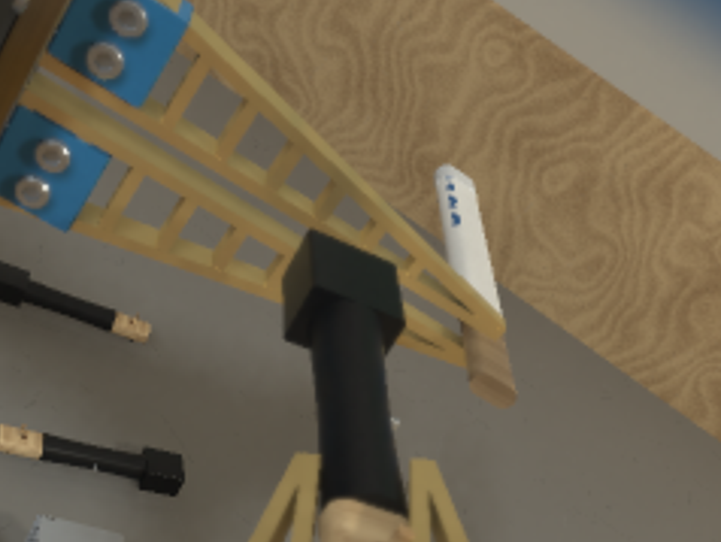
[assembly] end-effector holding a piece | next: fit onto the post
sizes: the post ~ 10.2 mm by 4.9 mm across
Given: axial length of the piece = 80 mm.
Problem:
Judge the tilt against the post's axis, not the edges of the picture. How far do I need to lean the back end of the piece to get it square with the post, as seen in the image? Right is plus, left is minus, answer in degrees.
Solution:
-3°
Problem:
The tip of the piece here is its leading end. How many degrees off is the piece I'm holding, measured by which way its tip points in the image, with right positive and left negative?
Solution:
-3°
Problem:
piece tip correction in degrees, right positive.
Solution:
3
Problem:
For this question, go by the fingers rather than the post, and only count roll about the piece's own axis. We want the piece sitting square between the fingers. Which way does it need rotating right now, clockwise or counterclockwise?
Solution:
It needs rotating counterclockwise, by 26°.
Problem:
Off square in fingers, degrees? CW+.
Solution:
+26°
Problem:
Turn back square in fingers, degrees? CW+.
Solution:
-26°
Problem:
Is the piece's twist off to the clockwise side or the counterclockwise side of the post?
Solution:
counterclockwise
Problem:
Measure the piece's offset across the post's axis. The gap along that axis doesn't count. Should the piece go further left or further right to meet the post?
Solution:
right
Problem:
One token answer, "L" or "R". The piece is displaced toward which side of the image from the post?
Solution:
L
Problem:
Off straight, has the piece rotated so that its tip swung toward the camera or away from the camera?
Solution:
Toward the camera
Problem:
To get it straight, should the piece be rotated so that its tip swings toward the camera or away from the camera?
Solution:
Away from the camera
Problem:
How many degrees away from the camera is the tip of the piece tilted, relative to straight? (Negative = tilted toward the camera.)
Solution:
-5°
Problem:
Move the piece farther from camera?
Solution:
Yes
